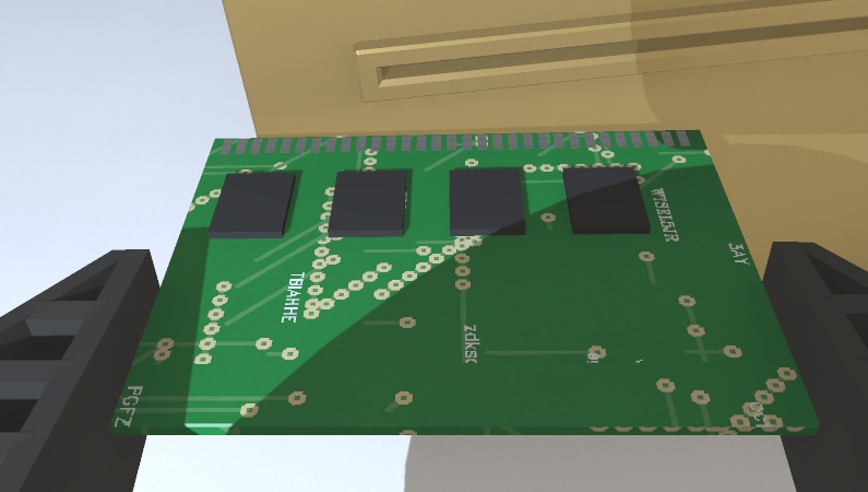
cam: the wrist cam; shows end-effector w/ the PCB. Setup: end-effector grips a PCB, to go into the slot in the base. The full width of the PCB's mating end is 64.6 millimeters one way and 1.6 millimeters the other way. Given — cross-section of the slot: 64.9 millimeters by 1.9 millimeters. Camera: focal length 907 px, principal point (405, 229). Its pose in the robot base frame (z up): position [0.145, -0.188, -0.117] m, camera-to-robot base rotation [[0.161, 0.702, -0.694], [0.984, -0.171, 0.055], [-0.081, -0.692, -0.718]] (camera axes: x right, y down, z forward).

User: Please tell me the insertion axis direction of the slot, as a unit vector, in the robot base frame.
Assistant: [-1.00, 0.10, 0.00]
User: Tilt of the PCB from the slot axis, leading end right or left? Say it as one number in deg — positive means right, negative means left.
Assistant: 3
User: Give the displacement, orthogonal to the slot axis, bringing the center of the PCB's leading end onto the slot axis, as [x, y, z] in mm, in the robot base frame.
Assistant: [2.3, 23.7, 8.9]
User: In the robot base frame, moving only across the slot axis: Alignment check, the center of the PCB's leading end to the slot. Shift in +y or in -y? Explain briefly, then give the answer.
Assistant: Move right ≈ 25.2 mm, along [0.10, 0.97, 0.23]
Move away from the camera ≈ -3.1 mm, along [0.02, 0.23, -0.97]
y: 25.2 × 0.97 + -3.1 × 0.23 = 23.7 mm
So: +y
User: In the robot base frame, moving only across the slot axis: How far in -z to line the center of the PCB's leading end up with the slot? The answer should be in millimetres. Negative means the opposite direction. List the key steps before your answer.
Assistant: Move right ≈ 25.2 mm, along [0.10, 0.97, 0.23]
Move away from the camera ≈ -3.1 mm, along [0.02, 0.23, -0.97]
z: 25.2 × 0.23 + -3.1 × -0.97 = 8.8 mm
So: -8.8
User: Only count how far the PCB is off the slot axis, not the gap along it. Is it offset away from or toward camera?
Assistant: Away
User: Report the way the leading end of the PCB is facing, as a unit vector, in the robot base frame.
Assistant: [-0.97, 0.18, -0.14]
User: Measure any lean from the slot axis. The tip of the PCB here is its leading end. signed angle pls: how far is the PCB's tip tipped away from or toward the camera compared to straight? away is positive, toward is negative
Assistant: +9°
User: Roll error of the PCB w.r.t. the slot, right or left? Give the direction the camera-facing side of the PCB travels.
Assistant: Right
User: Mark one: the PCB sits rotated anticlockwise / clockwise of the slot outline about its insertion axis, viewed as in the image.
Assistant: clockwise
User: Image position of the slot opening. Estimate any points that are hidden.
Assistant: (631, 50)
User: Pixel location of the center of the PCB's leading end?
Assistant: (453, 138)
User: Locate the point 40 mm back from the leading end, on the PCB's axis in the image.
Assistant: (456, 356)
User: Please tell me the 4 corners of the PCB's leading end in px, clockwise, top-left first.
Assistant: (223, 137), (690, 129), (688, 139), (225, 147)
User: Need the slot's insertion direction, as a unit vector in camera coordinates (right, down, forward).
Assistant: [-0.06, -0.71, 0.70]
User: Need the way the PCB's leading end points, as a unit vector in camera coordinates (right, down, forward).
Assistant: [0.04, -0.62, 0.78]
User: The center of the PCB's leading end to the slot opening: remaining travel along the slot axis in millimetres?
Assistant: 3.2 mm
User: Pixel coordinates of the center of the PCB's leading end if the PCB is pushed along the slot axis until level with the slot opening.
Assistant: (451, 123)
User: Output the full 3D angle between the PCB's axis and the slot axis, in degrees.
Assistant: 9°
